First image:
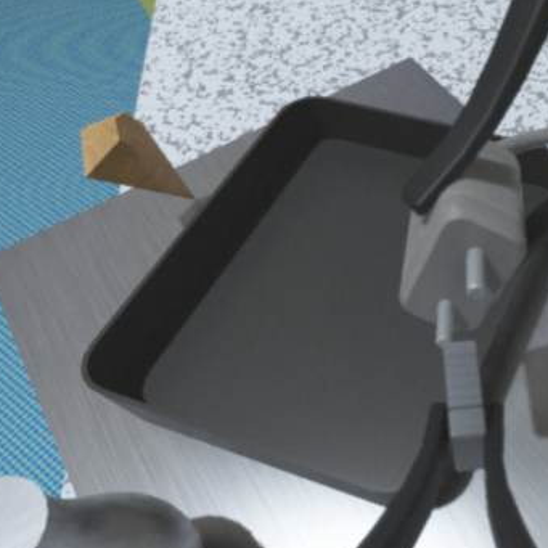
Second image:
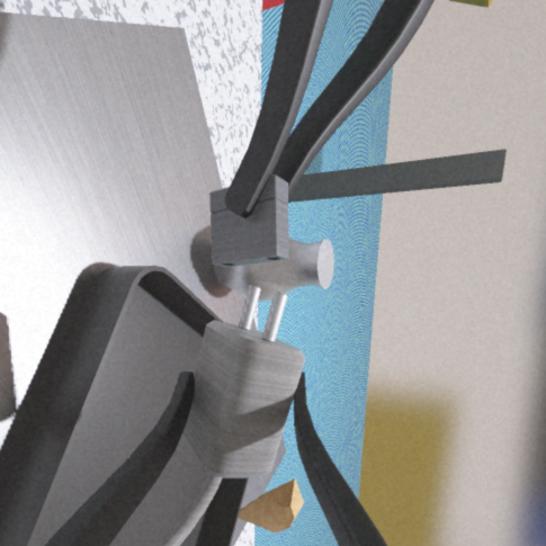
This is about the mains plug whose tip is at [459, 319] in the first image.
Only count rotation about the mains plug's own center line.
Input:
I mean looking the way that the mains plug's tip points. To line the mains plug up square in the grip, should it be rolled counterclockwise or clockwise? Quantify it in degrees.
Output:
Counterclockwise, 30.8°
